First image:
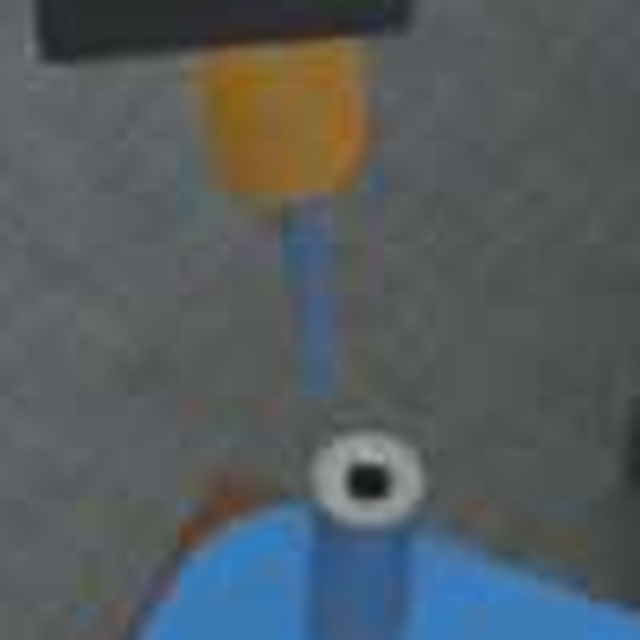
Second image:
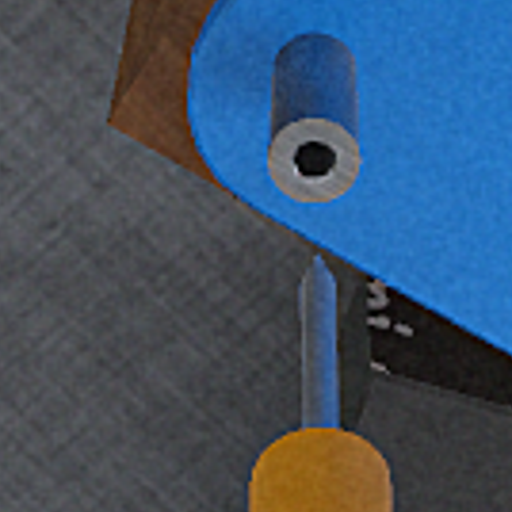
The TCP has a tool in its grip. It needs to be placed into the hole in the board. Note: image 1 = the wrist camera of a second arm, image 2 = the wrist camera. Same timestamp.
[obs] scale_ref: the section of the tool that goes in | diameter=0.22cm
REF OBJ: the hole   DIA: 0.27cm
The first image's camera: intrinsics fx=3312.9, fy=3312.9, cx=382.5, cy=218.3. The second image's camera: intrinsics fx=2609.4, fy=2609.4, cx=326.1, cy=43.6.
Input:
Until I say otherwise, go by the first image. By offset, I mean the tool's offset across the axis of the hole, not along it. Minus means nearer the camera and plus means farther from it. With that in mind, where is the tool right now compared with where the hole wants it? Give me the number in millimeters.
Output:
-1 mm
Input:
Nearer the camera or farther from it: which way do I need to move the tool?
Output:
Farther from it.
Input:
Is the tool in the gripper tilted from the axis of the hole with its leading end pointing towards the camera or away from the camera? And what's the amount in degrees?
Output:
2° away
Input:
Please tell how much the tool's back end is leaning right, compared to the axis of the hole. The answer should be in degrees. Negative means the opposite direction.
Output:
-7
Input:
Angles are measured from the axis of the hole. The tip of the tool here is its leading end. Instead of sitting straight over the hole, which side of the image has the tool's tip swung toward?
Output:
Right
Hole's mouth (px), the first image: (368, 479)
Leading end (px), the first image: (324, 400)
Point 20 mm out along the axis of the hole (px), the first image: (386, 274)
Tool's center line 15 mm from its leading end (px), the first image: (301, 244)
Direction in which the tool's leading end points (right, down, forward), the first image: [0.07, 0.58, 0.81]
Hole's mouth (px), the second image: (314, 161)
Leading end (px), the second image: (317, 257)
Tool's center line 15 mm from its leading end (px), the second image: (319, 390)
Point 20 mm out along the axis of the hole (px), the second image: (312, 290)
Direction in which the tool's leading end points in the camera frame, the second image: [-0.01, -0.46, 0.89]
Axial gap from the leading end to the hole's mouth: 9 mm
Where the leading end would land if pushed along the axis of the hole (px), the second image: (318, 200)
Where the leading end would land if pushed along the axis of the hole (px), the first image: (319, 488)
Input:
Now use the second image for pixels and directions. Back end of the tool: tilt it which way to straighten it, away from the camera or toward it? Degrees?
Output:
Toward the camera, 7°
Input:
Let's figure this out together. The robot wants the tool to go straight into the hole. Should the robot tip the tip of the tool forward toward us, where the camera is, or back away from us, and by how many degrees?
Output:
Back away from us, 7 degrees.
